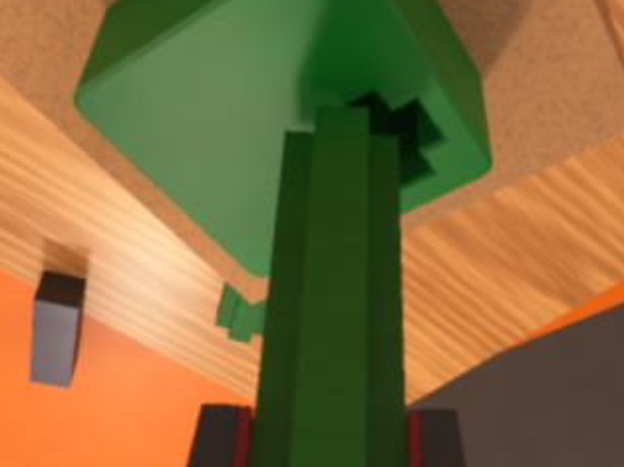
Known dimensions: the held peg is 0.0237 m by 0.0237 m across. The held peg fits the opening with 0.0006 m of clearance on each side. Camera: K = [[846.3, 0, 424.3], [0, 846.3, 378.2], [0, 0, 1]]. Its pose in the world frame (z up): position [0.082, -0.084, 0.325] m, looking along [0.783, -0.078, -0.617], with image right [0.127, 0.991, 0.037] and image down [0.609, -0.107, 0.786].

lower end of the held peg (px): [341, 154]
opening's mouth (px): [383, 145]
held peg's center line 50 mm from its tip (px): [334, 328]
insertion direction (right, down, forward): [-0.04, -0.79, 0.62]
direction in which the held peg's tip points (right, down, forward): [-0.04, -0.79, 0.62]
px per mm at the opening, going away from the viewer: 3.7
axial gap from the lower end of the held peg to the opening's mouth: 0.0093 m
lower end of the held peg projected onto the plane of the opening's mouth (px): [342, 128]
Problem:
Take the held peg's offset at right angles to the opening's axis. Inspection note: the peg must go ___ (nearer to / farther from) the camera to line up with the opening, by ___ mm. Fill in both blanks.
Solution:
Farther from, 4.2 mm
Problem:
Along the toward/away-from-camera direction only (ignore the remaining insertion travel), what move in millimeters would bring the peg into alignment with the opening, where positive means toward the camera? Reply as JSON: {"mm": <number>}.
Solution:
{"mm": -4.2}
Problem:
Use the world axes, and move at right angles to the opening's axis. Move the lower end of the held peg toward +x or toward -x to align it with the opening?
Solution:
+x
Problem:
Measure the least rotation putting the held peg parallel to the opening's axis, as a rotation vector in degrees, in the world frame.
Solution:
[0, 0, 0]
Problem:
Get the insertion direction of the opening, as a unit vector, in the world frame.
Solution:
[0.00, 0.00, -1.00]
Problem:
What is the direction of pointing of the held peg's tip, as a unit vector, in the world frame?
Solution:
[0.00, 0.00, -1.00]
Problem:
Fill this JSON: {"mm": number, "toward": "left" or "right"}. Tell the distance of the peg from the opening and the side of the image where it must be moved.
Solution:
{"mm": 9.1, "toward": "right"}
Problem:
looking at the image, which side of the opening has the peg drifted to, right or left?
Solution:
left
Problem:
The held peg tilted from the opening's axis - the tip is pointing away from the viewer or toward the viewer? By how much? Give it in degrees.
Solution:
0°
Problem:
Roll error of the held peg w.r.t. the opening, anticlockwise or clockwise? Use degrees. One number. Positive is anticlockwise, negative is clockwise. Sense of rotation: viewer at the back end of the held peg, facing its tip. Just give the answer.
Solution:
-35
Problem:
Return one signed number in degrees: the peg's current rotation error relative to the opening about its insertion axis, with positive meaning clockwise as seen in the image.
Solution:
35
